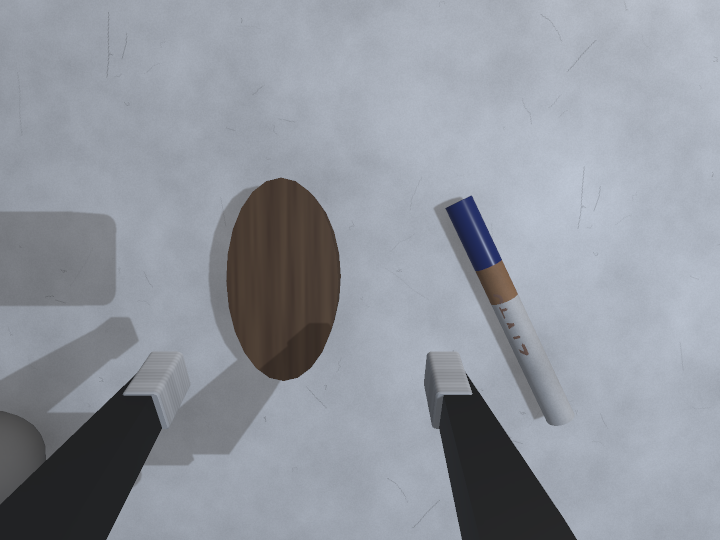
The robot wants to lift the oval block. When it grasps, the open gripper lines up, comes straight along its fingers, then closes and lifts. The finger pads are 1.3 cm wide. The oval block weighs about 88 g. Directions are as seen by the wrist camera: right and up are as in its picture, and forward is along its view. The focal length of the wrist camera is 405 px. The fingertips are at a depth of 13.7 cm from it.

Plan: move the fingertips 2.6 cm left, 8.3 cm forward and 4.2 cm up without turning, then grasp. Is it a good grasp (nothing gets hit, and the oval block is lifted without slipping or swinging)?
Yes.

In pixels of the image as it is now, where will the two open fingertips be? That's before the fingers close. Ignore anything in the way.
(204, 253) and (352, 253)

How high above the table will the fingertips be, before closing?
2.1 cm

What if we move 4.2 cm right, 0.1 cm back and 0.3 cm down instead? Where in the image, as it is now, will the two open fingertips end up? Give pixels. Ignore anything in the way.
(312, 378) and (551, 378)

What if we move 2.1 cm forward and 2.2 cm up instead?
(210, 298) and (416, 298)
